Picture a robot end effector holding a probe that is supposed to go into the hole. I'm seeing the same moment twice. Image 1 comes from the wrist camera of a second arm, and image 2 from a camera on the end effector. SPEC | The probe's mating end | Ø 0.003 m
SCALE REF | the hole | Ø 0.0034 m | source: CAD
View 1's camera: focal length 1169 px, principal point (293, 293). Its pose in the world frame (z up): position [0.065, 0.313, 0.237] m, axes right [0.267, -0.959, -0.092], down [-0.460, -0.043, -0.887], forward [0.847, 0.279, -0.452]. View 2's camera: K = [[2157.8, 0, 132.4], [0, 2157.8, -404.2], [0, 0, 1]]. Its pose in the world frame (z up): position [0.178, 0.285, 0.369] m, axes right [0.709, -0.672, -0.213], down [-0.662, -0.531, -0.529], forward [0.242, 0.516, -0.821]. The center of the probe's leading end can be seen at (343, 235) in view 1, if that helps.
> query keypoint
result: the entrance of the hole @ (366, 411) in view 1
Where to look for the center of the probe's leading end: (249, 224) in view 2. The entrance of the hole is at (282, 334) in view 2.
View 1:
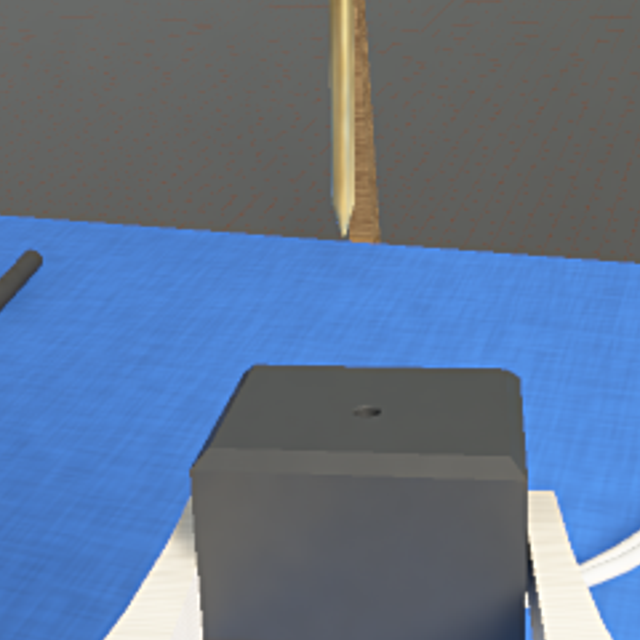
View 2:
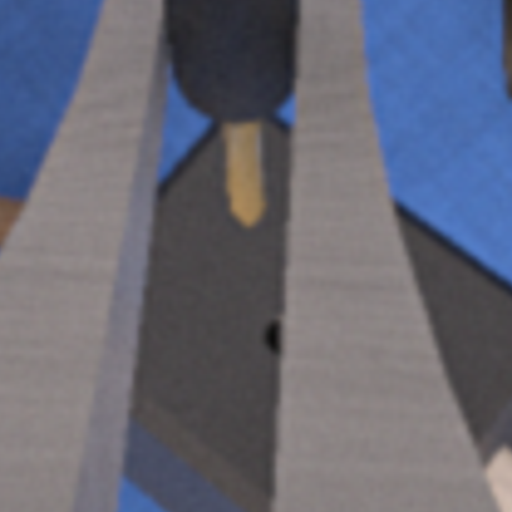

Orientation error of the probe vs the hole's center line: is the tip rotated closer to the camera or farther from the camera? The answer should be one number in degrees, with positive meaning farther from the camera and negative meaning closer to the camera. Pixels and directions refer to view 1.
+1
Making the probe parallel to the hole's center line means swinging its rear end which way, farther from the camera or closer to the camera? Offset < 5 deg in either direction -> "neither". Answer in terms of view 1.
neither
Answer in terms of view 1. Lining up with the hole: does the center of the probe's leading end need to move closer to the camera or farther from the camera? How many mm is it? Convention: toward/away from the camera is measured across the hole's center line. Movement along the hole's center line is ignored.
farther, 0.7 mm
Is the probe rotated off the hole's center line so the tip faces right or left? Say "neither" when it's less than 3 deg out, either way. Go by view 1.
neither
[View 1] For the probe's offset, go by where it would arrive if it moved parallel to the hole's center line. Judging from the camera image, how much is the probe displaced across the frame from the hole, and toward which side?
2.4 mm toward the left
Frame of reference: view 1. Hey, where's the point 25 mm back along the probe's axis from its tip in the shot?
(341, 33)
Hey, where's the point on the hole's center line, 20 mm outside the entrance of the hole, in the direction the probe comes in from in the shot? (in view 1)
(363, 265)
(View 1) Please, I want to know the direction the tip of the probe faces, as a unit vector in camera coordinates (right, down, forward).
[0.02, 0.95, 0.31]
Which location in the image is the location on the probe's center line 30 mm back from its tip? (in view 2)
(237, 75)
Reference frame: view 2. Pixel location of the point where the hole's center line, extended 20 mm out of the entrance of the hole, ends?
(277, 251)
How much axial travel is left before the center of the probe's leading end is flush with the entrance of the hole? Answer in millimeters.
24.2 mm
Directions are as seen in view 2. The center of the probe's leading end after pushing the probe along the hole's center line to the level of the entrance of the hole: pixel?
(258, 327)
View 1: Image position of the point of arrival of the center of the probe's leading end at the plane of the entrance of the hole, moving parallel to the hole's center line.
(348, 413)
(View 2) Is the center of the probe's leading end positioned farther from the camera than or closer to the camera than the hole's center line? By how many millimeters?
farther, 0.9 mm
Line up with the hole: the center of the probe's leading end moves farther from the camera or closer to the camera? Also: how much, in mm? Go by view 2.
closer, 0.9 mm
